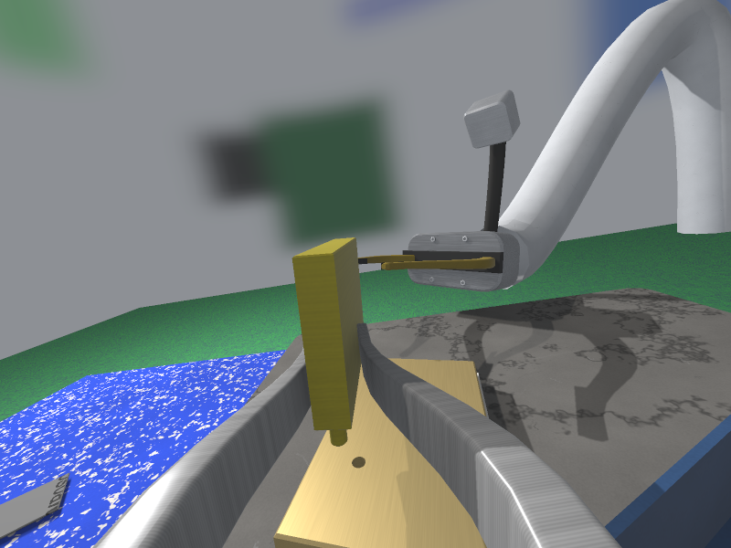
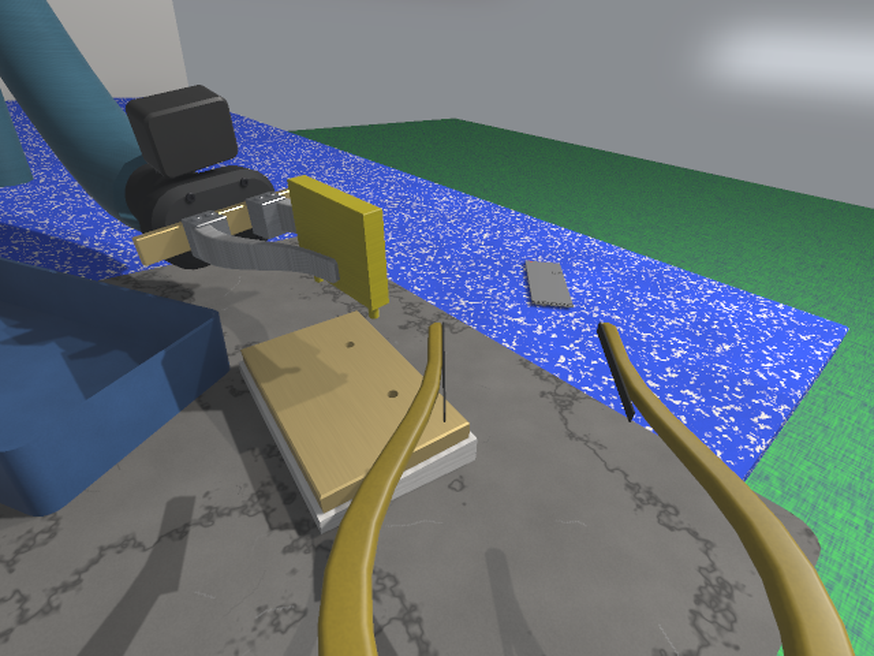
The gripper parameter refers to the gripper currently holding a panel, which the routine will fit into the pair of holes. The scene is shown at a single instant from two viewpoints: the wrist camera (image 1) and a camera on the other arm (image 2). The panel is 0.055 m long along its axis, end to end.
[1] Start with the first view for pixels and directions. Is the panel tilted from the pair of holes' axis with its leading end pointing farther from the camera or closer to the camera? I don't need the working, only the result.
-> closer
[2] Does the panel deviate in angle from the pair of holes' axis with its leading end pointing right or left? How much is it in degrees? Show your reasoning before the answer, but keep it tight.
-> Leading end at (348, 393)
50 mm back along its center line: (334, 257)
If it were straight, that would be at (333, 258)
The difference has a component of 1.3 px right
At about 3.03 px/mm, that's 1.3 / 3.03 = 0.4 mm
Its tail end leans asin(0.4 / 50) = 0° that way
=> 0°
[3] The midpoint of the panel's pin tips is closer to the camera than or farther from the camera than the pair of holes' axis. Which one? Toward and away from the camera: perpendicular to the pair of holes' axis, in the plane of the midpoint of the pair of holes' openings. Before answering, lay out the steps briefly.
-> The first view: leading end at (348, 393), pair of holes at (371, 419)
The second view: leading end at (345, 297), pair of holes at (369, 367)
Let g be the gap along the axis, d the offset away from the first view's camera, and s the offset to the right in the first view
s ≈ -8.3 mm
In the first view it looks 9.3 mm out along the axis: 0.79 g + 0.61 d + 0.02 s = 9.3
In the second view it looks 36.6 mm out along the axis: 0.78 g - 0.47 d - 0.4 s = 36.6
Solving: g = 29.2 mm, d = -22.3 mm
=> closer
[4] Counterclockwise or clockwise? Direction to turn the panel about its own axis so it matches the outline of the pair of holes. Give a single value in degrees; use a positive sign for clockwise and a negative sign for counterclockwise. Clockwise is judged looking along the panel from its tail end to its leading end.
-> 10
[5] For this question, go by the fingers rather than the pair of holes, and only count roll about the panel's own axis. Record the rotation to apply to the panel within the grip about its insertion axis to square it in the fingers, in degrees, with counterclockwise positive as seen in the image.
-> +9°
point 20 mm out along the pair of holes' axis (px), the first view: (368, 380)
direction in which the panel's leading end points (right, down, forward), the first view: [0.08, 0.98, 0.19]
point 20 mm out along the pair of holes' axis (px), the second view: (365, 335)
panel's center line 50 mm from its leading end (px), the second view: (332, 202)
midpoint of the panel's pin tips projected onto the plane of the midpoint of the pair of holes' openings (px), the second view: (351, 344)
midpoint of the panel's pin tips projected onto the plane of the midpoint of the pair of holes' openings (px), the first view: (356, 461)
